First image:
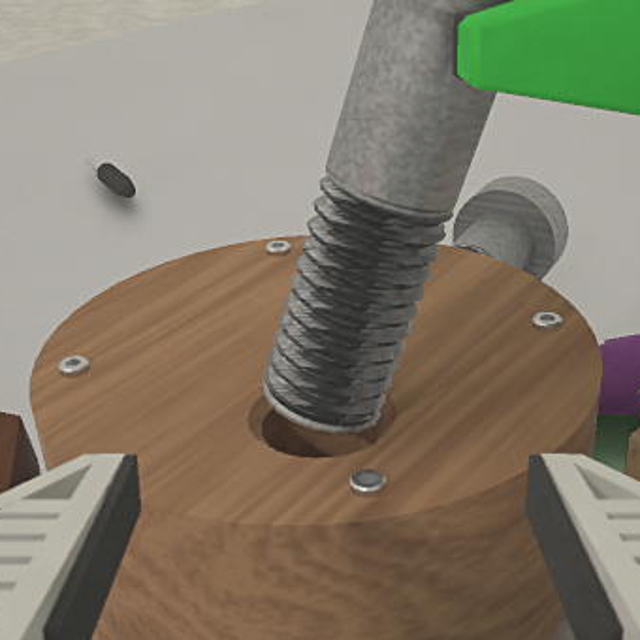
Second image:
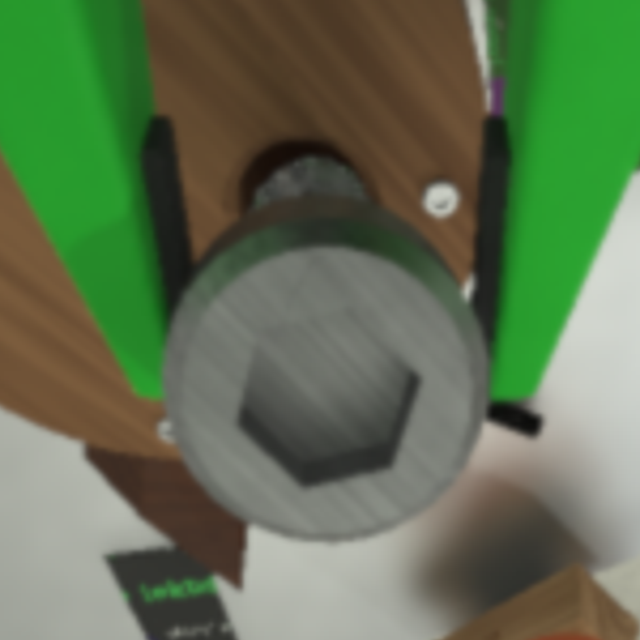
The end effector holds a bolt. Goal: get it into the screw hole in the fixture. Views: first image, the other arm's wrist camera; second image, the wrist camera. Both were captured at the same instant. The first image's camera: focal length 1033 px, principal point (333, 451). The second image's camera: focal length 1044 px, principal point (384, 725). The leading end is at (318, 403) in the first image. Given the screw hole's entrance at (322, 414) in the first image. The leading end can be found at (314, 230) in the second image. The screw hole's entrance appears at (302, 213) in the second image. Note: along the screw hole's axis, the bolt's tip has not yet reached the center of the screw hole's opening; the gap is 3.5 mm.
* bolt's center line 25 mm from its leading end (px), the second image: (317, 269)
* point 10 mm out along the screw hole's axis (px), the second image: (303, 249)
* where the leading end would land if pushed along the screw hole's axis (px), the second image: (314, 217)
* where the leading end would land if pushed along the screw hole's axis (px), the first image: (319, 421)
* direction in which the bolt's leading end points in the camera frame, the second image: [-0.07, -0.59, 0.80]
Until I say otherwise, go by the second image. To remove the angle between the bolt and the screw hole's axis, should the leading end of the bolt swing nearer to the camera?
yes
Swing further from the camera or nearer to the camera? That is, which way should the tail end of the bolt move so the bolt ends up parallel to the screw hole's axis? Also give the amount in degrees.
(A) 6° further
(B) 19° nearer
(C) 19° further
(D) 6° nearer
C
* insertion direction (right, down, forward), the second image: [-0.05, -0.82, 0.57]
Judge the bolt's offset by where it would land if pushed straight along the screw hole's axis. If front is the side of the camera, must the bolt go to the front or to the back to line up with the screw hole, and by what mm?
To the front, 0.7 mm.
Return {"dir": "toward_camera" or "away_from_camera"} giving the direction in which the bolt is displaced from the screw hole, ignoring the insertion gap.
{"dir": "away_from_camera"}
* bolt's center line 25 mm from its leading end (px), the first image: (365, 262)
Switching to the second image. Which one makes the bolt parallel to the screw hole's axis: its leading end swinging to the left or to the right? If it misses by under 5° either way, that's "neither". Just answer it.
neither
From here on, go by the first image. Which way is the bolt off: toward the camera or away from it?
Toward the camera, 1.8 mm.
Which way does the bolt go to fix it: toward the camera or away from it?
Away from the camera, 1.8 mm.
